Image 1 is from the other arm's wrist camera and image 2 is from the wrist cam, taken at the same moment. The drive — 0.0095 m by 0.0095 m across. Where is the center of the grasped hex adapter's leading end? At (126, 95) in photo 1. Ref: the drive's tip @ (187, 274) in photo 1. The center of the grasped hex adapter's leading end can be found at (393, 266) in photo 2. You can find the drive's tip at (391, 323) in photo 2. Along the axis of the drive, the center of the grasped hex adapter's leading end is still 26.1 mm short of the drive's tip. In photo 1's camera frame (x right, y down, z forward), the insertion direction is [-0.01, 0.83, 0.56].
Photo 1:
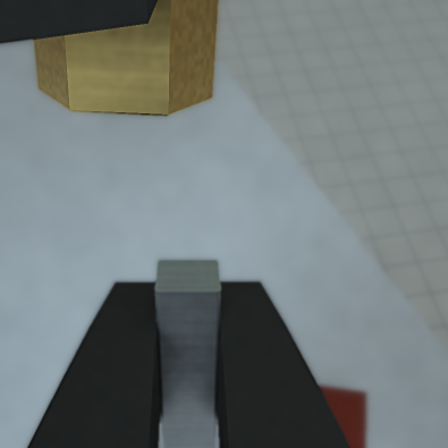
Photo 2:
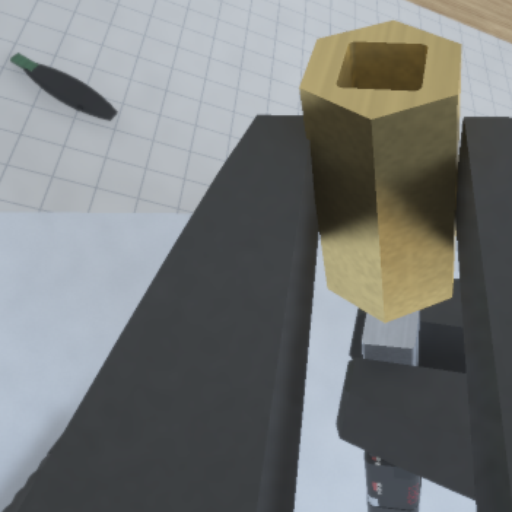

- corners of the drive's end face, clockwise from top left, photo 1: (157, 259), (218, 258), (221, 291), (154, 292)
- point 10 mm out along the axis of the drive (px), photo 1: (187, 213)
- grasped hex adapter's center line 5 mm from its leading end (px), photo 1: (125, 51)
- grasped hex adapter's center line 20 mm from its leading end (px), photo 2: (388, 166)
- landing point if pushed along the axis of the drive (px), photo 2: (395, 360)
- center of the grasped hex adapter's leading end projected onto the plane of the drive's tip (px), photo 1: (138, 280)

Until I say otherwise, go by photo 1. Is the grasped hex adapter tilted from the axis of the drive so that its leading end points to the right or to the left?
left

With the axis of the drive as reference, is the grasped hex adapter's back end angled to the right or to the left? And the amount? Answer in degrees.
right, 3°

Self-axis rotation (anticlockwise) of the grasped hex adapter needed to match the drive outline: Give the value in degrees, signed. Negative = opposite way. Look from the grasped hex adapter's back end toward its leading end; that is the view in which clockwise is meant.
0

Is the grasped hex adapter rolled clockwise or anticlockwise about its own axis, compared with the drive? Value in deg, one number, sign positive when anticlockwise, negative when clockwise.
0

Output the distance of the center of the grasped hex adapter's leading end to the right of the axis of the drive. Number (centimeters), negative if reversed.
-0.74

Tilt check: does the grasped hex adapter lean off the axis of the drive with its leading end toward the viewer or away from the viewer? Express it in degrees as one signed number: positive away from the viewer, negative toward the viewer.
-1

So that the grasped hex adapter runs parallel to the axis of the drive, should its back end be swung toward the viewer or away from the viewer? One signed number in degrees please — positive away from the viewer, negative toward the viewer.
-1

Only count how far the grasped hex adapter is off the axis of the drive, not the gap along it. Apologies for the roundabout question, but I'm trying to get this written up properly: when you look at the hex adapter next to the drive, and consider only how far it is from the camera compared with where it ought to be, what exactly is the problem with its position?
It's too close to the camera

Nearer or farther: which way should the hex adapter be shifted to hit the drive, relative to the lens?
Farther

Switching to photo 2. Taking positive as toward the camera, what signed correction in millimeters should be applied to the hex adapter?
-7.5 mm

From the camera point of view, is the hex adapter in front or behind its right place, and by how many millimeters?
In front, 7.5 mm
